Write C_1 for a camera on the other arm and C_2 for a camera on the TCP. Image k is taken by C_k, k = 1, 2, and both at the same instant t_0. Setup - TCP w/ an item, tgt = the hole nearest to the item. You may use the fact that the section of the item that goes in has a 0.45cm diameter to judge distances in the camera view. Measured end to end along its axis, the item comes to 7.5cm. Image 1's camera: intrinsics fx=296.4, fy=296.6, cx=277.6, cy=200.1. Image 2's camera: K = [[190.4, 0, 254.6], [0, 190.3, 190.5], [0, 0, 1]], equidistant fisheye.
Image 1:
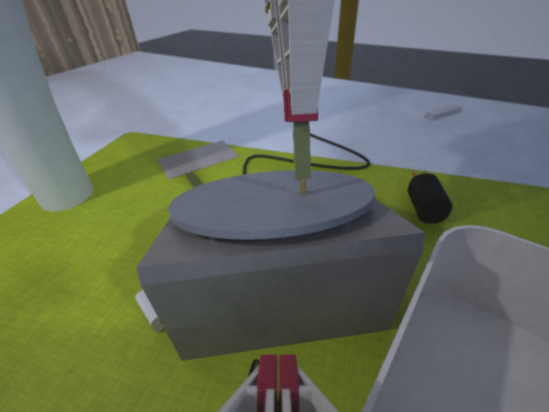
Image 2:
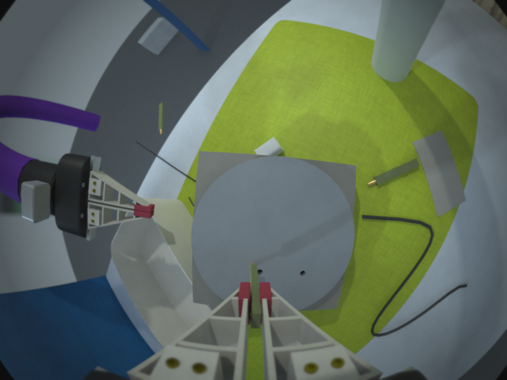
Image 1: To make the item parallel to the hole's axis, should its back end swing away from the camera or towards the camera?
Towards
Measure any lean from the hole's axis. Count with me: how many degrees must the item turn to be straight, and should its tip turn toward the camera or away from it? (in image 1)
1.9 degrees, away from the camera.
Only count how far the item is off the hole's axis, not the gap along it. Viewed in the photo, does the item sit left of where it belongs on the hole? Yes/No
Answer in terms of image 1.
Yes
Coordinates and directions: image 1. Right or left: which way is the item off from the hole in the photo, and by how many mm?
Left, 5 mm
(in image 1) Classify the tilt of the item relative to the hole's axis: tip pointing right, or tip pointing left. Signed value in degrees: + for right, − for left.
-1.0
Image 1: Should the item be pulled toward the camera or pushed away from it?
pushed
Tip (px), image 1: x=303, y=193
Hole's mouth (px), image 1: x=310, y=191
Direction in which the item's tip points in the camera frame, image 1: [0.06, 0.96, 0.27]
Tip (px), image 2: x=253, y=265
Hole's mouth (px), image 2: x=259, y=271
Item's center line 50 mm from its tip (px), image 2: x=254, y=295
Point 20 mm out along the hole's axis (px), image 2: x=260, y=281
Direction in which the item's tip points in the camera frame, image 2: [-0.03, 0.00, 1.00]
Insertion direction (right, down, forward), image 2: [0.00, 0.03, 1.00]
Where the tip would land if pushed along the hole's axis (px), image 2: x=253, y=265
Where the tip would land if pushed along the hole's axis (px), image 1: x=303, y=195
